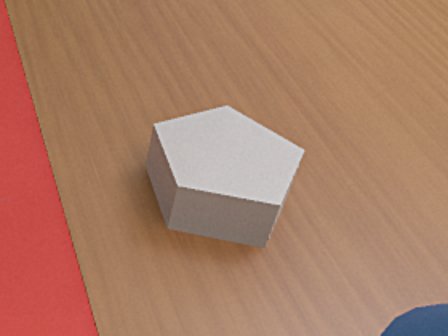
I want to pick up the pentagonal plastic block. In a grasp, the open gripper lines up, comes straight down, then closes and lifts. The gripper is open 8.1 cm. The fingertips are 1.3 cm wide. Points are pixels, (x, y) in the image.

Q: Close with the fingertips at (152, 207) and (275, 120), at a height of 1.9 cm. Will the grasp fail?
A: No.
